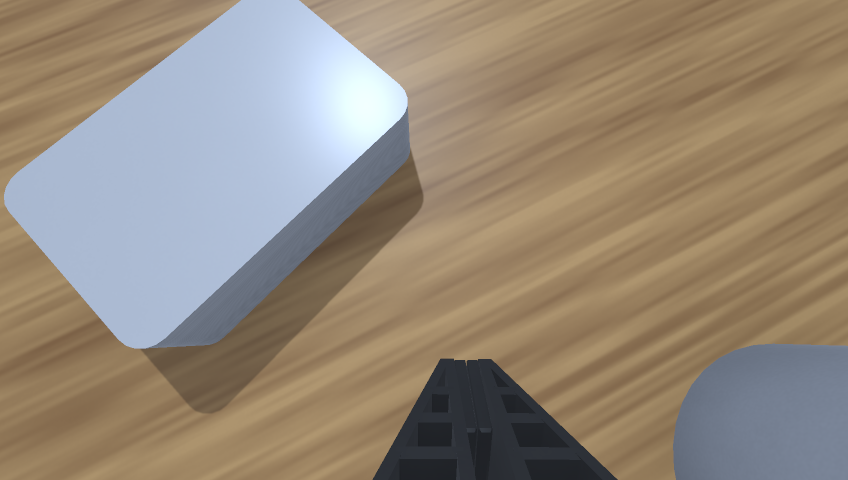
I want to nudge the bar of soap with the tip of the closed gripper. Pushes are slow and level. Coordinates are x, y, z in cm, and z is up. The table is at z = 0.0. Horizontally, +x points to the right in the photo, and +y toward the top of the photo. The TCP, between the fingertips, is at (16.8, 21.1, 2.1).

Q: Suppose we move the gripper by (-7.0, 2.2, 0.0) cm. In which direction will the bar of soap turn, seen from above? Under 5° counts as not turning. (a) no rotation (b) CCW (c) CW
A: c
